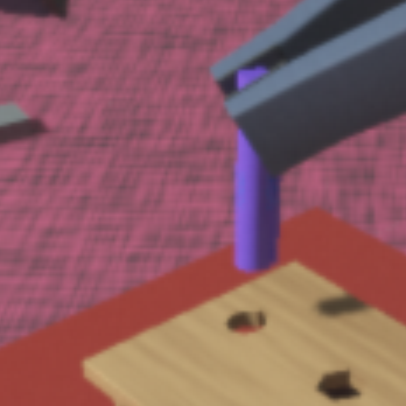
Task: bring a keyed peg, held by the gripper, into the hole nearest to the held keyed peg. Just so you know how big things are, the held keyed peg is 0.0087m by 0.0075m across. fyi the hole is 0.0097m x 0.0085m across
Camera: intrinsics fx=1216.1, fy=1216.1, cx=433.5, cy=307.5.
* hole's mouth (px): [246, 322]
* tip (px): [253, 263]
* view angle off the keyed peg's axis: 65.0°
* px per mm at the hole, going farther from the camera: 2.6
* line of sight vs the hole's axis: 55.9°
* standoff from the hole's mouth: 14 mm
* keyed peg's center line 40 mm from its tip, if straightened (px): [237, 84]
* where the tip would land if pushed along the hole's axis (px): [259, 319]
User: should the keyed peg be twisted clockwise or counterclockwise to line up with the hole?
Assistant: counterclockwise
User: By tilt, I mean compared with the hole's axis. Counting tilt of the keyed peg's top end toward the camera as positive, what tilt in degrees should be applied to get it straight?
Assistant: 6.2°
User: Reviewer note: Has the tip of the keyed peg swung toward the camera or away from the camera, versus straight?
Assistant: The tip has swung 6.2° toward the camera.
